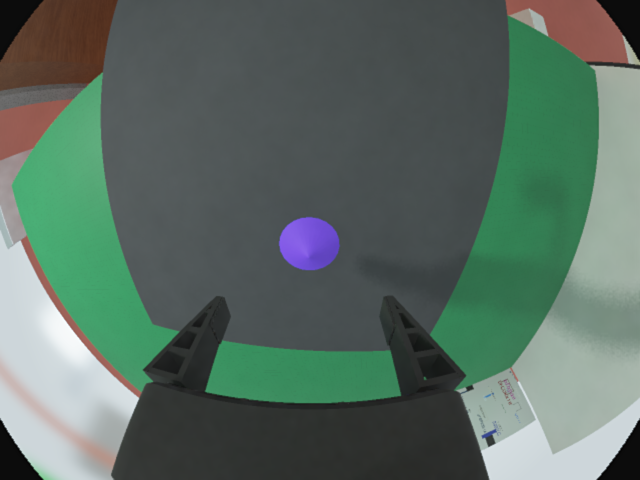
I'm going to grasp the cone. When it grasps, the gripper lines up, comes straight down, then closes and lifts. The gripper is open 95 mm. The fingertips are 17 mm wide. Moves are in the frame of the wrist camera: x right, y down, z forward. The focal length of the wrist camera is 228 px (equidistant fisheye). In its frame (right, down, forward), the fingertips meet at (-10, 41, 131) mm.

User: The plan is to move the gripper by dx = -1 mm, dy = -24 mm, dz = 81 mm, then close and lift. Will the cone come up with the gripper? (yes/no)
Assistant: no

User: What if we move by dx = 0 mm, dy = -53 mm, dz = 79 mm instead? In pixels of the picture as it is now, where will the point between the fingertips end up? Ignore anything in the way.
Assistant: (308, 227)

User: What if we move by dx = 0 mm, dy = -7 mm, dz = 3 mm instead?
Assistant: (303, 295)
